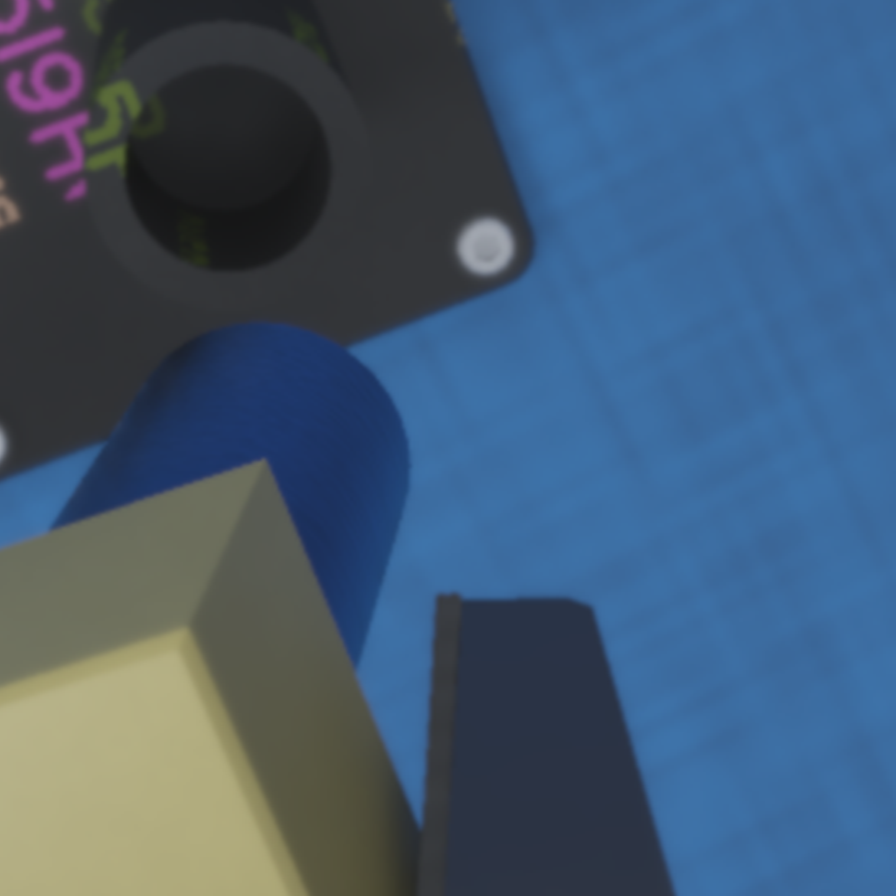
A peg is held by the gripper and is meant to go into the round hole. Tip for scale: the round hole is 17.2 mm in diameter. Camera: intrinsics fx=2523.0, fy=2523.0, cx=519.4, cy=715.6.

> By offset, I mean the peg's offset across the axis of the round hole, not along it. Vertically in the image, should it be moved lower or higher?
Higher
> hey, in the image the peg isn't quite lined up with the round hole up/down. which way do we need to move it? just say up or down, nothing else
up
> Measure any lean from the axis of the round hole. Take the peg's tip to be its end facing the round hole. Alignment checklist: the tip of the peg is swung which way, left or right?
right
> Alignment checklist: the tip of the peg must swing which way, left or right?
left
